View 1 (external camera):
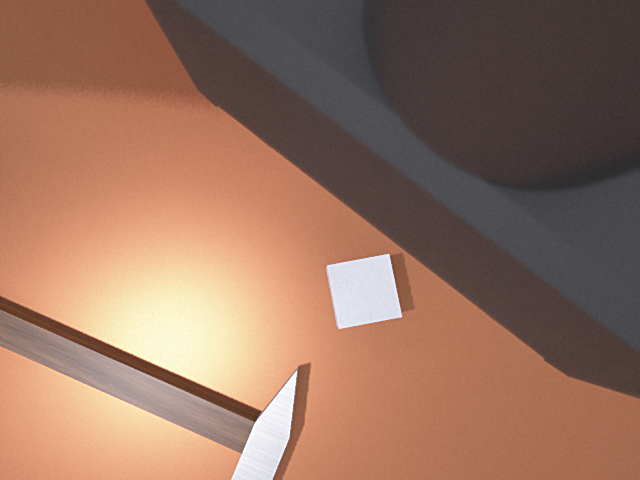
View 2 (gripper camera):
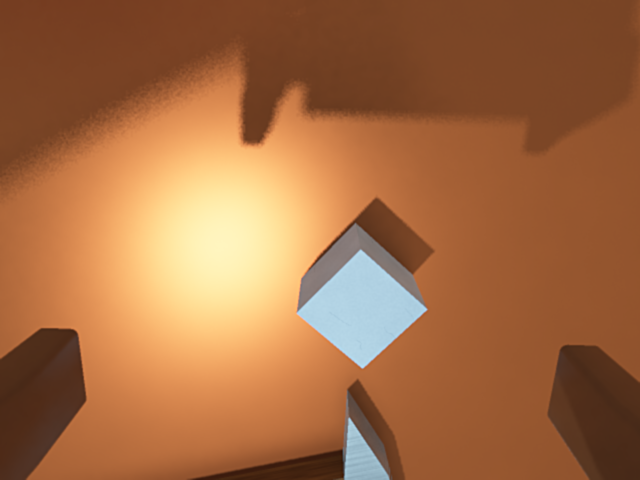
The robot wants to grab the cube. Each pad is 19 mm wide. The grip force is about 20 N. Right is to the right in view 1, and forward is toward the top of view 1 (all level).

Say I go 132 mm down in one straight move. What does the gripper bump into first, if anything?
The table
